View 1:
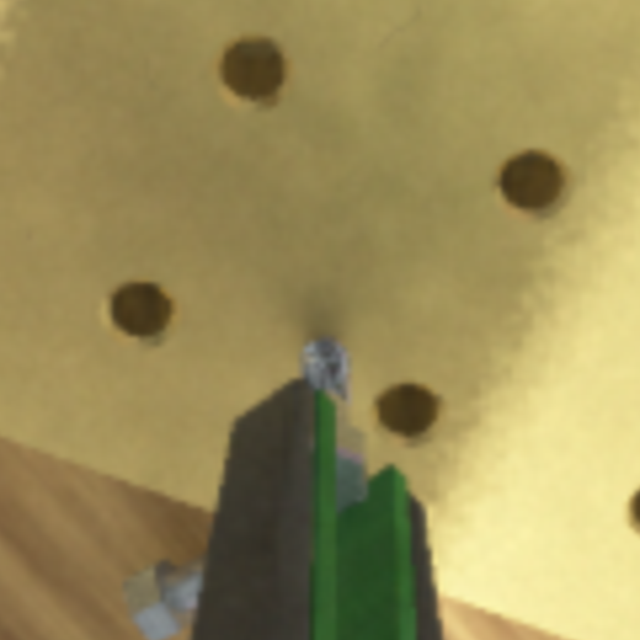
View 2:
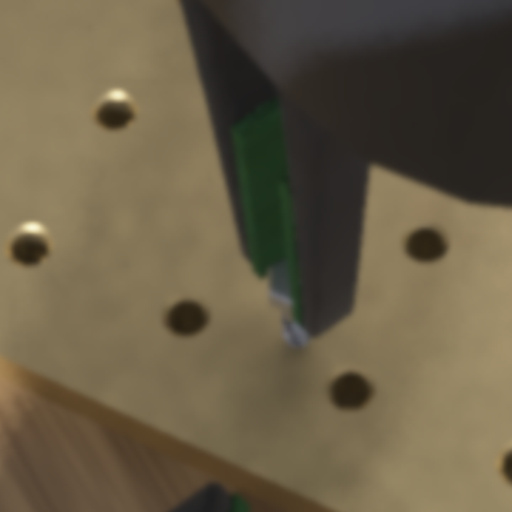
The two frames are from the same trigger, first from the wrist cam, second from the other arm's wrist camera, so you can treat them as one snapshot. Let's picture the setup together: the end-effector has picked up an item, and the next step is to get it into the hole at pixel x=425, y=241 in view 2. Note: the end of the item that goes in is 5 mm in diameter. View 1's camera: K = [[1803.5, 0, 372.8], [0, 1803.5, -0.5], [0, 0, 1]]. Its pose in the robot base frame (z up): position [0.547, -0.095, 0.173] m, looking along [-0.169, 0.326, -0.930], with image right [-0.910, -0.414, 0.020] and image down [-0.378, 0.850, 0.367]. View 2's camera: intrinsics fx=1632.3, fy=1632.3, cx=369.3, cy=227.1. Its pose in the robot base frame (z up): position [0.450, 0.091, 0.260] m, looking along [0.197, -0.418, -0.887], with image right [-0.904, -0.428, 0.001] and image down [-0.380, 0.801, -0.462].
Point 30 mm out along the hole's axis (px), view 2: (431, 153)
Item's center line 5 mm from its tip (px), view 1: (324, 385)
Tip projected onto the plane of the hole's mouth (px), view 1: (325, 345)
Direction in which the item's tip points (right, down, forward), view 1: [-0.02, -0.37, 0.93]
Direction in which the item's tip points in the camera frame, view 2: [0.00, 0.46, 0.89]
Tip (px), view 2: (298, 333)
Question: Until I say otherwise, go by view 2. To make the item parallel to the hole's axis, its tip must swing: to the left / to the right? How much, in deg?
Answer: Hard to tell from this view: probably between 34° left and 10° right. I'd look again from closer, or from another side.
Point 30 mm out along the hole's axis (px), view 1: (569, 350)
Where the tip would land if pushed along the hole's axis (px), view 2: (298, 338)
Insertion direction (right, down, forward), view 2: [0.00, 0.46, 0.89]
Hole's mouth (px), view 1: (532, 186)
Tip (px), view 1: (324, 357)
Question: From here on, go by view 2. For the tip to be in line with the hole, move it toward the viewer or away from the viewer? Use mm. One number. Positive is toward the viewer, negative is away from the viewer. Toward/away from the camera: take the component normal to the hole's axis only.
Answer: -17.8
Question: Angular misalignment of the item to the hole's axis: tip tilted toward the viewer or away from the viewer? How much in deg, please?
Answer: Unclear from this view: probably between 41° toward and 8° away. I'd look again from closer, or from another side.
